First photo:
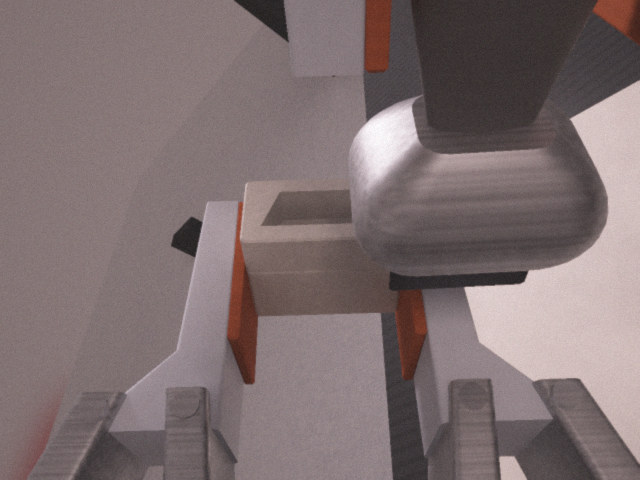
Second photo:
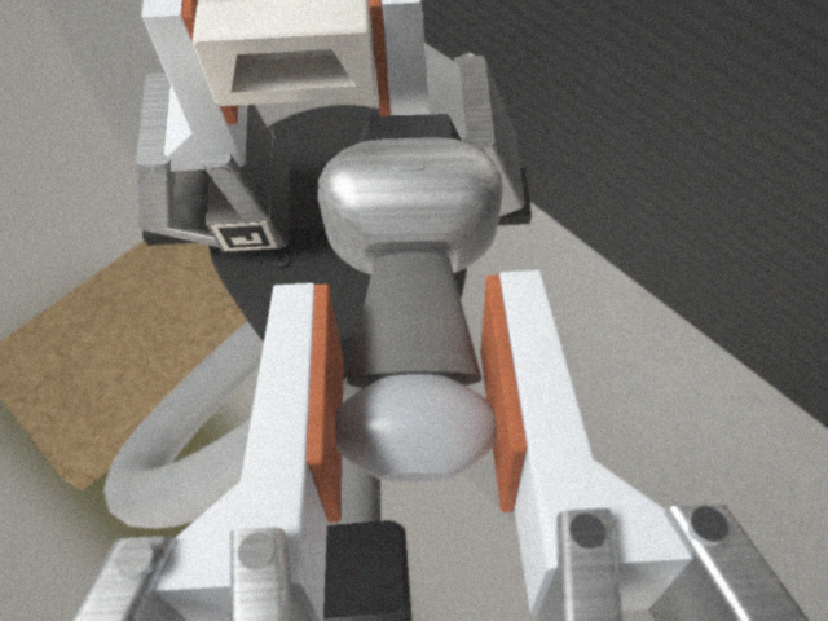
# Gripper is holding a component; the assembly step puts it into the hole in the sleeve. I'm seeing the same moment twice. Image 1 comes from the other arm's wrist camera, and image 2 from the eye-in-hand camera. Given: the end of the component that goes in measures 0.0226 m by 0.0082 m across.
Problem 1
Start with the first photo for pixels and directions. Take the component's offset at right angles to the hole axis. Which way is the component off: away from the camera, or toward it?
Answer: toward
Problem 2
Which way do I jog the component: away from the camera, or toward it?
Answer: away
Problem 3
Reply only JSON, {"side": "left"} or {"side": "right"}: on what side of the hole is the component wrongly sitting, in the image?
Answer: {"side": "right"}
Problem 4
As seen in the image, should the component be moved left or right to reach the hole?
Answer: Left
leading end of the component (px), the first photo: (451, 269)
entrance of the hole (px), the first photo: (323, 206)
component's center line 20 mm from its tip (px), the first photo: (467, 186)
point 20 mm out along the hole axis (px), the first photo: (320, 123)
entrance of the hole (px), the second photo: (289, 71)
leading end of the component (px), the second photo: (409, 128)
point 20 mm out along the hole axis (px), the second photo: (285, 156)
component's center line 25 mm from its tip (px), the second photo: (411, 229)
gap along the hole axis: 0.0005 m
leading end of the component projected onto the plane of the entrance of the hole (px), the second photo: (409, 126)
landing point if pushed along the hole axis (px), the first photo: (451, 271)
